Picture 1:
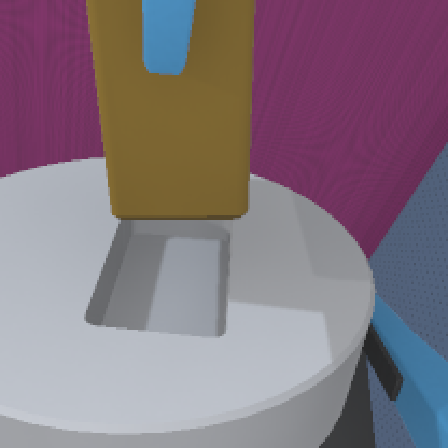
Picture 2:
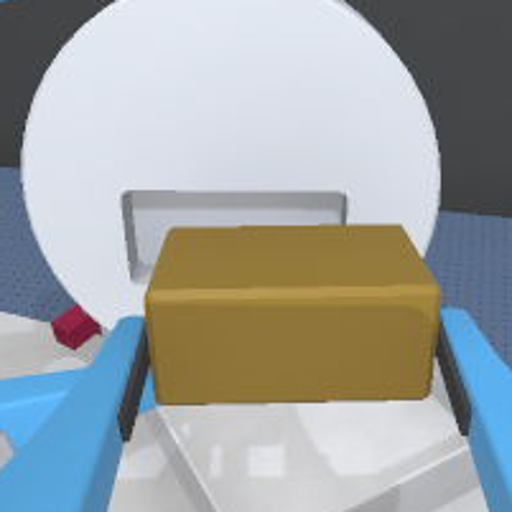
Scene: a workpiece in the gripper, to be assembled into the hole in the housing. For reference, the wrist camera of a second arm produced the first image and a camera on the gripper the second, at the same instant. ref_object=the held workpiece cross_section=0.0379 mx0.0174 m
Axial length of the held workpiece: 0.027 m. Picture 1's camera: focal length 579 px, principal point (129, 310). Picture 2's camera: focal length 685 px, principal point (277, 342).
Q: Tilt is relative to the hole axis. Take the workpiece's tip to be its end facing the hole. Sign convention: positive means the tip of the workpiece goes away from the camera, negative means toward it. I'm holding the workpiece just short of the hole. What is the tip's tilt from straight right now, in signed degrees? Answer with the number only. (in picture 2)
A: 5.0
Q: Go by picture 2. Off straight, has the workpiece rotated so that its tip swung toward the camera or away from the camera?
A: Away from the camera
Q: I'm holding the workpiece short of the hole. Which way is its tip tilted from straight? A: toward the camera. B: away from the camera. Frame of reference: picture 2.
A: B
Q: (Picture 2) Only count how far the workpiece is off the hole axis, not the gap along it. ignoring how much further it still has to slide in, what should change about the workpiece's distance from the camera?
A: make it closer
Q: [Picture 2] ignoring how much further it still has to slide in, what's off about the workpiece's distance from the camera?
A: it's too far
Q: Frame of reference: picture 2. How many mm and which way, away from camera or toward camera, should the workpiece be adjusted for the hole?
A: 1.2 mm toward the camera.
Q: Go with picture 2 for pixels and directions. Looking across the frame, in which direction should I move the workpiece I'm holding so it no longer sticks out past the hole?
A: To the left.
